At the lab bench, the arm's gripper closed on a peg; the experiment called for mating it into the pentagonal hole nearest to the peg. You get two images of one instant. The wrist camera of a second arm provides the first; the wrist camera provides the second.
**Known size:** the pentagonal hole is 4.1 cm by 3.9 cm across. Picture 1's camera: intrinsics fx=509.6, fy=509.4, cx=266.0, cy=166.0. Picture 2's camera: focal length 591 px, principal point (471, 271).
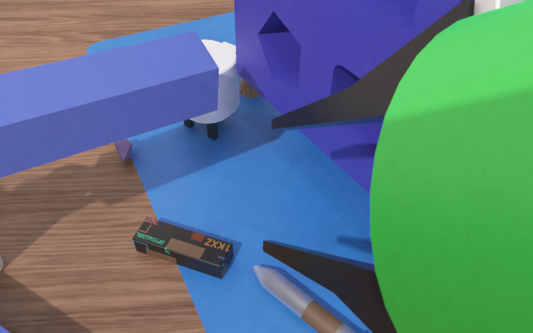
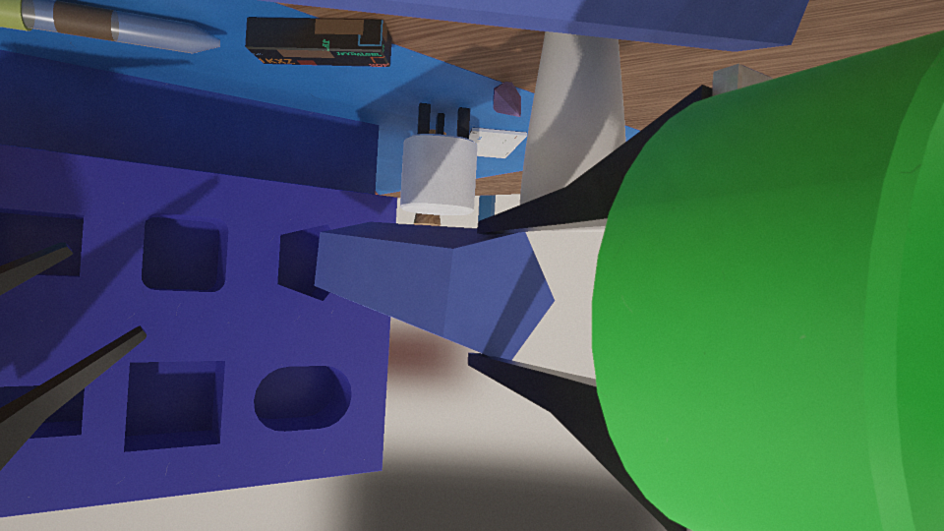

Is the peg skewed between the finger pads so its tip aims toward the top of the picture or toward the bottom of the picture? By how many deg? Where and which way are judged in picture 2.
up, 5°
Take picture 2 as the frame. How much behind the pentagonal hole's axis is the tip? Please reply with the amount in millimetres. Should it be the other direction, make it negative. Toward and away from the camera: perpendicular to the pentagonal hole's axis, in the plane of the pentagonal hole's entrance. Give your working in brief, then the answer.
Picture 2: tip at (352, 262), pentagonal hole at (312, 261)
Picture 1: tip at (201, 72), pentagonal hole at (279, 52)
Let g be the gap along the axis, d the offset away from picture 2's camera, and s the offset downward in picture 2
s ≈ 0.7 mm
In picture 2 it looks 17.9 mm out along the axis: 0.28 g + 0.96 d = 17.9
In picture 1 it looks 40.4 mm out along the axis: 0.87 g + 0.42 d - 0.27 s = 40.4
Solving: g = 43.8 mm, d = 5.9 mm
=> 5.9
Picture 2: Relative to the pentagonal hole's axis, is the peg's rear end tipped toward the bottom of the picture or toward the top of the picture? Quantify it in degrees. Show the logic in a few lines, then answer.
Tip at (352, 262)
50 mm back along its center line: (395, 272)
If it were straight, that would be at (396, 261)
The difference has a component of 11.1 px toward the bottom of the picture
At about 2.53 px/mm, that's 11.1 / 2.53 = 4.4 mm
Its rear end leans asin(4.4 / 50) = 5° that way, so its tip points toward the top of the picture
=> down, 5°
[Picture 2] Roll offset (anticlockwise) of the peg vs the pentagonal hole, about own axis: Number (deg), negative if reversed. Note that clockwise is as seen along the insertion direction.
-1
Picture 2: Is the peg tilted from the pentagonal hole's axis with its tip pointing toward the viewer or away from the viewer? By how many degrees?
0°
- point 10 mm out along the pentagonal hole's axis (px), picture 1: (264, 57)
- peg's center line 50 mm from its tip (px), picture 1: (104, 98)
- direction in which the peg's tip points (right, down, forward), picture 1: [0.83, -0.32, 0.46]
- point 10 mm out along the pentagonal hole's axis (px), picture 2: (318, 261)
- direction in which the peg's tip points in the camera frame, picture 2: [-0.51, -0.09, 0.85]
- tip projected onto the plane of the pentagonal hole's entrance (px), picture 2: (324, 262)
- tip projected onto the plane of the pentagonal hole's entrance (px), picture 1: (273, 46)
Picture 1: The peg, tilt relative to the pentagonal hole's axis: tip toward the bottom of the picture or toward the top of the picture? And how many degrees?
down, 4°
